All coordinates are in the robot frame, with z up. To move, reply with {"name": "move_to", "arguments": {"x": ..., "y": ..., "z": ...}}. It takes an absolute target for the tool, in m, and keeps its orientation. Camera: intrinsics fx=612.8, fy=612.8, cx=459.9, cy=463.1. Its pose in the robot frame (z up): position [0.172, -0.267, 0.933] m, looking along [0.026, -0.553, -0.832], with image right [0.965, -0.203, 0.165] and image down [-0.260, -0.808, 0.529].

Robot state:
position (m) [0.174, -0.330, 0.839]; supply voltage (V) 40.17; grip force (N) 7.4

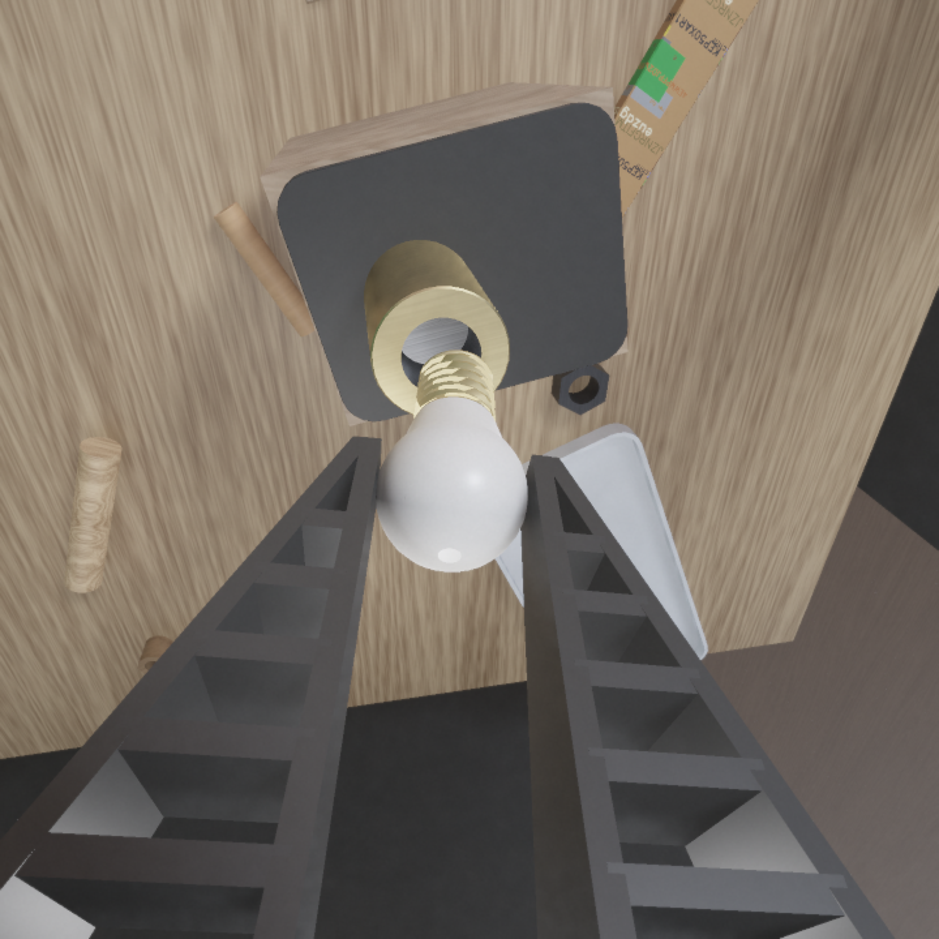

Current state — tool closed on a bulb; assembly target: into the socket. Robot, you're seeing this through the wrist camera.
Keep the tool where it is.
{"name": "move_to", "arguments": {"x": 0.174, "y": -0.330, "z": 0.839}}
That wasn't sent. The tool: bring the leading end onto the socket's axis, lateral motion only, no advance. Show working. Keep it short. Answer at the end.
Now at [0.174, -0.330, 0.839]
Move by [-0.002, 0.005, 0.000]
x: 0.174 - 0.002 = 0.172
y: -0.330 + 0.005 = -0.325
z: 0.839 + 0.000 = 0.839
=> {"name": "move_to", "arguments": {"x": 0.172, "y": -0.325, "z": 0.839}}
